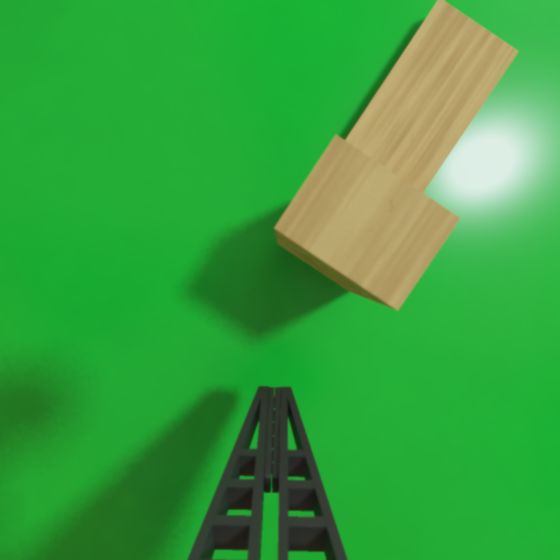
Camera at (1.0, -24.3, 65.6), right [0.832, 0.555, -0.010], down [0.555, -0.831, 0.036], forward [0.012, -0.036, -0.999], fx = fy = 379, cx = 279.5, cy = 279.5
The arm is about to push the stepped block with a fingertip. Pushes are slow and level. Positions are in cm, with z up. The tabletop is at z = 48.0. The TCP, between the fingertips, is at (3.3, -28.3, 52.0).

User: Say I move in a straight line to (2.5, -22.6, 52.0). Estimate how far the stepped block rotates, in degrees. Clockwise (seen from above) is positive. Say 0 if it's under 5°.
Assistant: 0

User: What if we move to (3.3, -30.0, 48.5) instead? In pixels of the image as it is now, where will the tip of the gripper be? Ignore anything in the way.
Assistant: (256, 397)
